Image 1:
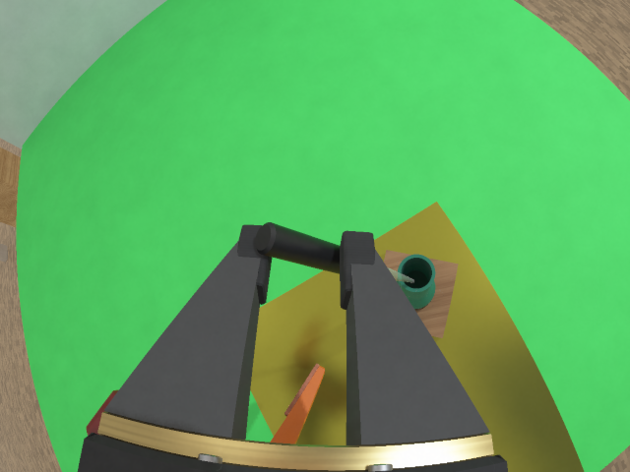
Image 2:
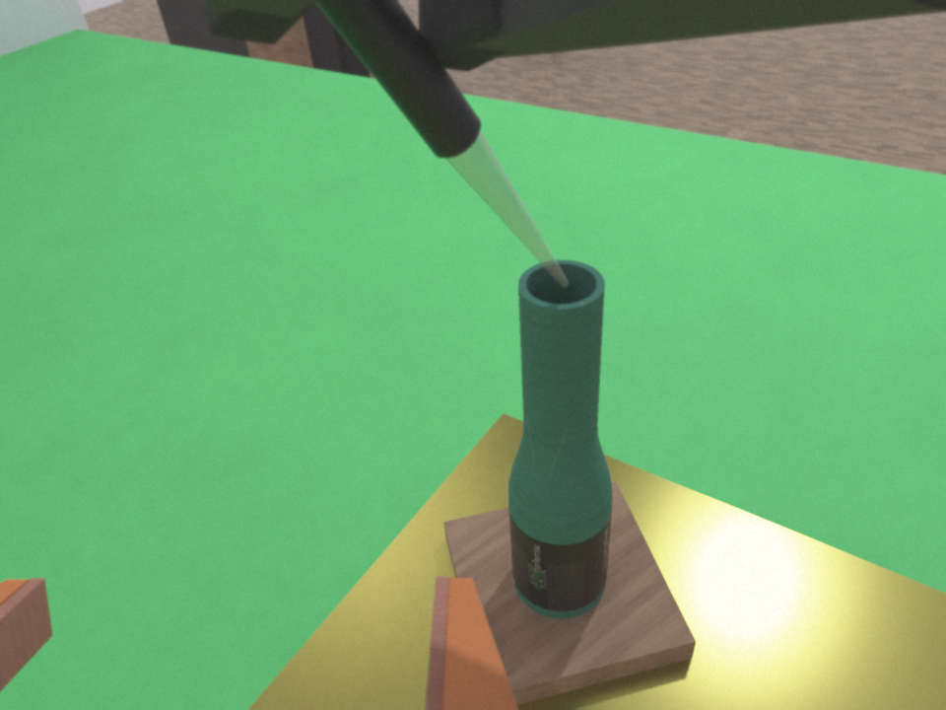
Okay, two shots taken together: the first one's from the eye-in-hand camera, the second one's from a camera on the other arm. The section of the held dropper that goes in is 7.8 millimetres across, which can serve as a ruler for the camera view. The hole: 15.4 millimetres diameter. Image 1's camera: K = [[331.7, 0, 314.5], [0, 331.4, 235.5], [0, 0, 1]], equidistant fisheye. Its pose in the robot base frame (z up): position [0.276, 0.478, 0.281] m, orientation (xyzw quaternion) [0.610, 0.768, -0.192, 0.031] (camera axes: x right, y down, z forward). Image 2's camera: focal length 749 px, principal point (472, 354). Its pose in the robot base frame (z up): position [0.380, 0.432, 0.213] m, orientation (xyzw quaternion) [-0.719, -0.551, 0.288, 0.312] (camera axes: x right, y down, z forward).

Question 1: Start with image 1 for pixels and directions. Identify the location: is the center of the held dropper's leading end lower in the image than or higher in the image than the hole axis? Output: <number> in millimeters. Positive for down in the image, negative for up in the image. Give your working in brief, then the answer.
Lower end at (413, 281), hole at (416, 273)
Gap along the axis ≈ 2.8 mm
Pushed straight in, it lands at (413, 281)
Its miss has a component of 8.6 px down in the image
Scale that way ≈ 2.04 px/mm
Offset = 8.6 / 2.04 = 4.2 mm
Final answer: 4.2
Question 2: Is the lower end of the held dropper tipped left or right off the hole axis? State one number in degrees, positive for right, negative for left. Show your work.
Lower end at (413, 281)
50 mm back along its center line: (345, 261)
If it were straight, that would be at (413, 262)
The difference has a component of 70.3 px left
At about 2.89 px/mm, that's 70.3 / 2.89 = 24.3 mm
Its rear end leans asin(24.3 / 50) = 29° that way, so its lower end points right
Final answer: 29
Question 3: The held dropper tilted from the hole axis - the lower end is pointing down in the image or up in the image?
down
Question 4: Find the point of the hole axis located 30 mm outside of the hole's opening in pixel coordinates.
(417, 261)
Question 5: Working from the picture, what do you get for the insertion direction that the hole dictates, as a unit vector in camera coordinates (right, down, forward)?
[0.28, 0.26, 0.92]
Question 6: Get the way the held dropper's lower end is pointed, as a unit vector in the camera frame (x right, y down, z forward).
[0.71, 0.24, 0.66]
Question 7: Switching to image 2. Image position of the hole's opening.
(561, 283)
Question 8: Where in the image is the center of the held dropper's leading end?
(565, 284)
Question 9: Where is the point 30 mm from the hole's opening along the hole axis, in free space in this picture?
(562, 153)
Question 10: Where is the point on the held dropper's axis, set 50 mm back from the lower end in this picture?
(433, 105)
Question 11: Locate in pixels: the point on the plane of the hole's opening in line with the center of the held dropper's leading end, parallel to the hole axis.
(565, 295)
